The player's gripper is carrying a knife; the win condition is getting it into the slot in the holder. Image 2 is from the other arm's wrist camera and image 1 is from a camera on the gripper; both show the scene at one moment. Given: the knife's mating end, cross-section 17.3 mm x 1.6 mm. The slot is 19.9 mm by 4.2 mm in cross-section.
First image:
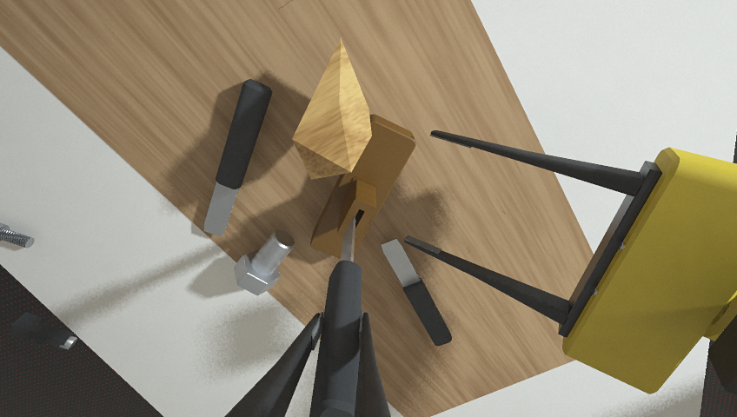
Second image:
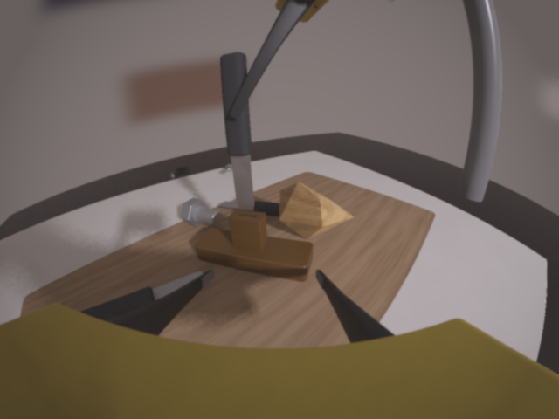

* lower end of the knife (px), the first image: (349, 223)
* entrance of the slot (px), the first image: (356, 221)
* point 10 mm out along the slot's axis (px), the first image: (355, 229)
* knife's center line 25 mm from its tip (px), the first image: (347, 244)
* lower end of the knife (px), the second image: (246, 209)
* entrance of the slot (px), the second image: (246, 215)
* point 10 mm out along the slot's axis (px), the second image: (245, 205)
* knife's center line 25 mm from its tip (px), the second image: (243, 184)
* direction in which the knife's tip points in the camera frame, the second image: [0.04, 0.88, 0.48]
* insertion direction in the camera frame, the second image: [0.04, 0.88, 0.48]
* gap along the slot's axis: 3.5 mm
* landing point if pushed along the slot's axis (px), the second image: (246, 212)
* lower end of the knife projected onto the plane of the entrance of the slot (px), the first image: (349, 221)

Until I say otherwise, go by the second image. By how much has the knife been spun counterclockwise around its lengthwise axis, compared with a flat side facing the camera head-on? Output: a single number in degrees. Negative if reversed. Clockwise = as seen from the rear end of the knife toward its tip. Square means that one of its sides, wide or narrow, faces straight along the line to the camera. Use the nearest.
-27

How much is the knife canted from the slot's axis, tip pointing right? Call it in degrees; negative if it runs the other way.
0

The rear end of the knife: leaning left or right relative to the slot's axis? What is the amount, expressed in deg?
0°

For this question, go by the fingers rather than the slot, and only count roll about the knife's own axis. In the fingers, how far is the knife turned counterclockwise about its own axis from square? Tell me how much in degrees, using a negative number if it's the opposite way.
-27

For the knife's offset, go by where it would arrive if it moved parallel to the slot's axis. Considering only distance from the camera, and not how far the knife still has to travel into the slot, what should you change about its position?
Move it closer to the camera

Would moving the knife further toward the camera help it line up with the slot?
Yes
